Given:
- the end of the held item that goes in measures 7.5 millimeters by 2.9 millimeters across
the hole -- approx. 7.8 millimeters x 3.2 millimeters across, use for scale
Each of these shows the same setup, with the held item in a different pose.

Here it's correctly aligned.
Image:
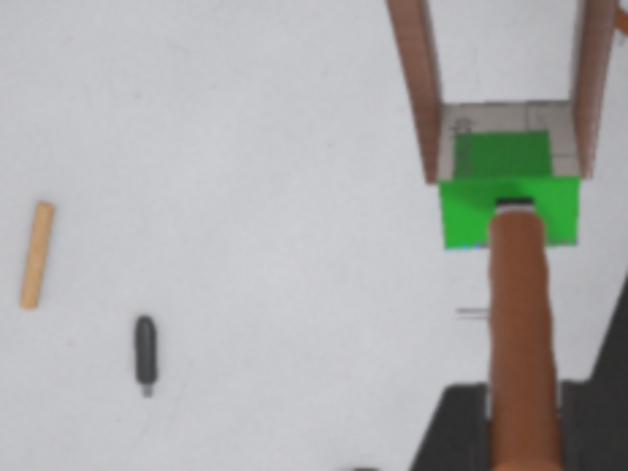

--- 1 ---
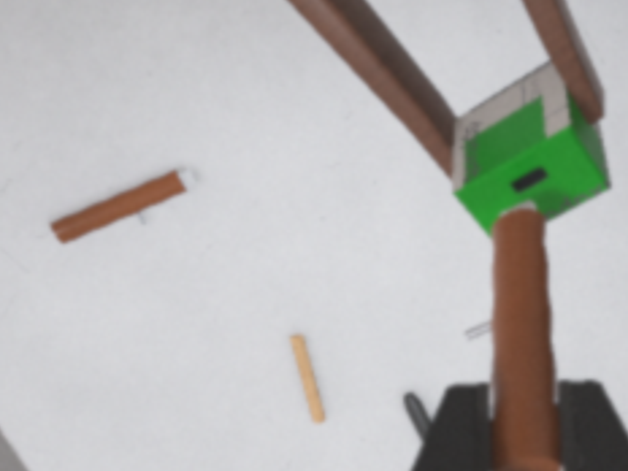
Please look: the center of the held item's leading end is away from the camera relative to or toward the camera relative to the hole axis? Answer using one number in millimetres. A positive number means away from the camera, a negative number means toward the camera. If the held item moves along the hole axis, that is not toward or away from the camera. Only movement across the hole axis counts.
3
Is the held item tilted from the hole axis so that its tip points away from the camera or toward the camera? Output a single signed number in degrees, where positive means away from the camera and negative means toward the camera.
0
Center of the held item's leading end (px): [518, 211]
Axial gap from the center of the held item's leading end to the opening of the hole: 7 mm

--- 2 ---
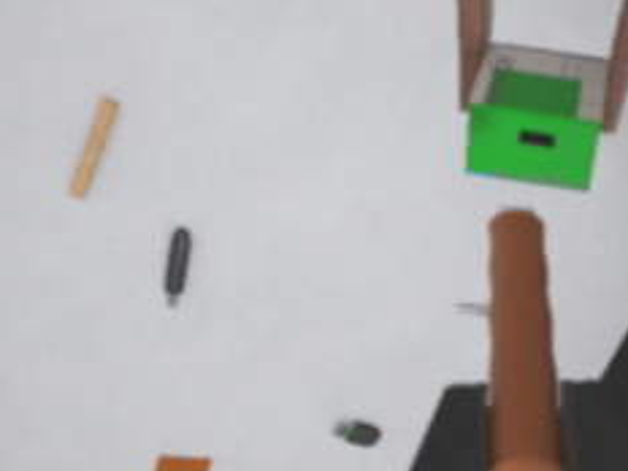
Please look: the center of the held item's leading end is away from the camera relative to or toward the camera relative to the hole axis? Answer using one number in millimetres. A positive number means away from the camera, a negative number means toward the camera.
5
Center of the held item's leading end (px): [515, 211]
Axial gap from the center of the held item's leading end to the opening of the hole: 22 mm

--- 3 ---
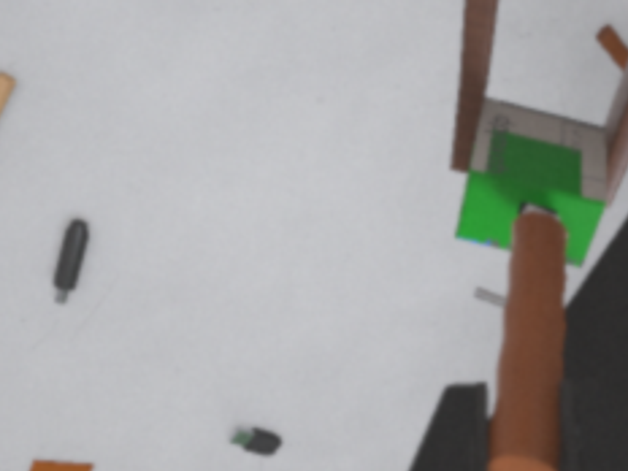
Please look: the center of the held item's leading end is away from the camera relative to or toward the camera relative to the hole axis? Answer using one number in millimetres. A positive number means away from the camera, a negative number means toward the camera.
-1
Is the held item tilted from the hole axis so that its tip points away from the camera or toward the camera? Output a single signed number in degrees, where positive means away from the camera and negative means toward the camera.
0
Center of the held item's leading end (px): [541, 215]
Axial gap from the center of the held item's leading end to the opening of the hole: 3 mm

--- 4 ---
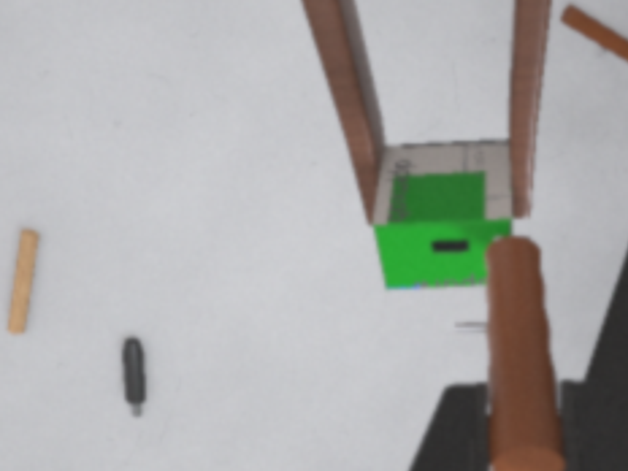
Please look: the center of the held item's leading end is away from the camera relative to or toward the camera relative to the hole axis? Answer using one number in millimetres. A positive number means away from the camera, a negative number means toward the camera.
-2
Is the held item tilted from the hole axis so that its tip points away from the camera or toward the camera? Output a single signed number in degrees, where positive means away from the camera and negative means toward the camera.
8
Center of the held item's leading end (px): [512, 241]
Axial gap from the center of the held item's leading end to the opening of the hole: 0 mm

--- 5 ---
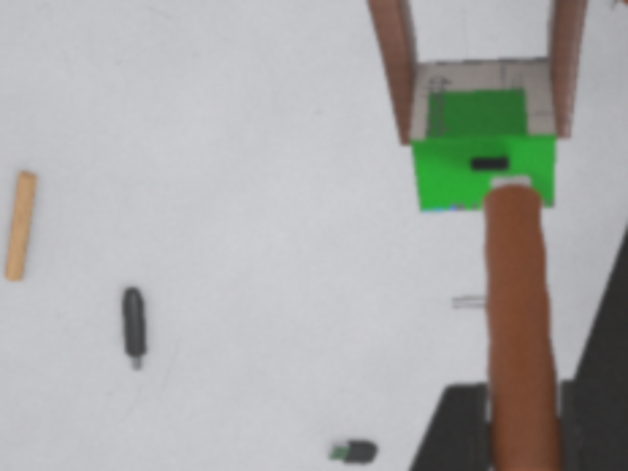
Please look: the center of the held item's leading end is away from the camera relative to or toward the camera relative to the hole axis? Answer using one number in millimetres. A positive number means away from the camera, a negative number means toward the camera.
0
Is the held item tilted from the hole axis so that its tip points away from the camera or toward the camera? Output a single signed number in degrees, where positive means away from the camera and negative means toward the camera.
-6
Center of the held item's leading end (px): [510, 182]
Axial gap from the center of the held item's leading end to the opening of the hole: 6 mm

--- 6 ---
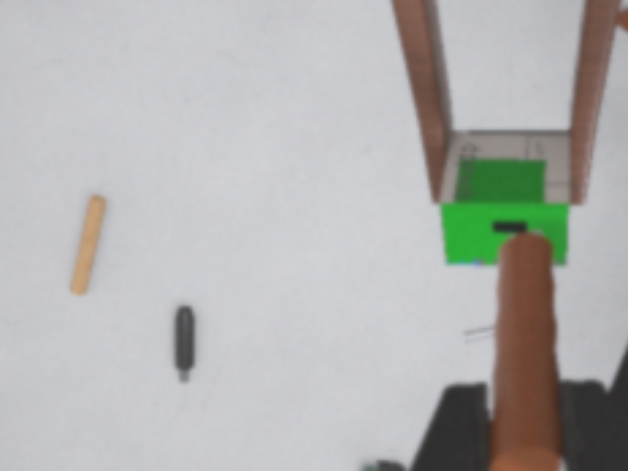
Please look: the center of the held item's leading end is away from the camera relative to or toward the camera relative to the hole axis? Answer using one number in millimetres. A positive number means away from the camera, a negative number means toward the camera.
-7
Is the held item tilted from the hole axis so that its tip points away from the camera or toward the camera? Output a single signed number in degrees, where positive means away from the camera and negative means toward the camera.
7
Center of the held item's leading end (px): [525, 239]
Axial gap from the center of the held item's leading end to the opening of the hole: 13 mm
